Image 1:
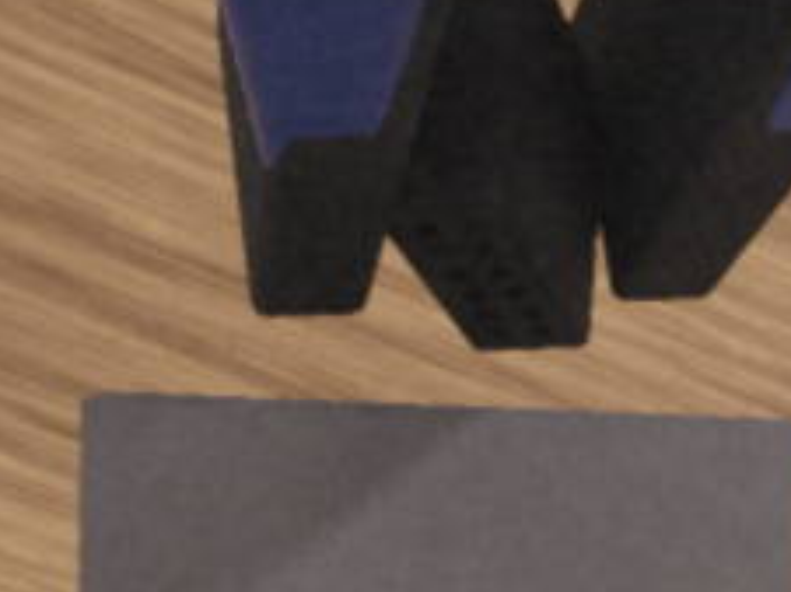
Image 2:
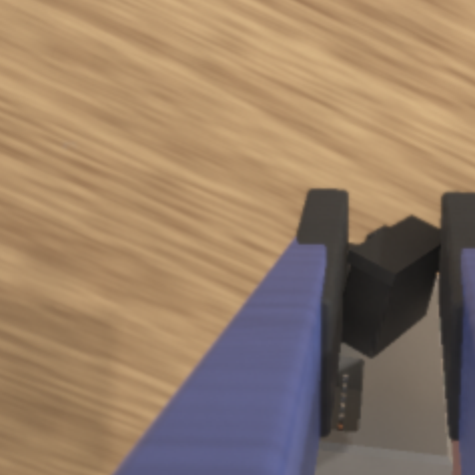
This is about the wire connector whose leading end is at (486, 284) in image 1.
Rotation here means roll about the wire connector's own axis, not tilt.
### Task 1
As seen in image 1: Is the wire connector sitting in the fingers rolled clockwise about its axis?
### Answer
No
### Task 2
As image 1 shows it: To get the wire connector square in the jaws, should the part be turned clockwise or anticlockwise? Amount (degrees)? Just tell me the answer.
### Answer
29° clockwise
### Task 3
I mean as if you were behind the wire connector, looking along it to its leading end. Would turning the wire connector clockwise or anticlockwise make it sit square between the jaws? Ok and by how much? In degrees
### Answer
29° anticlockwise
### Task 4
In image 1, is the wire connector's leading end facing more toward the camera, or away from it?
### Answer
Toward
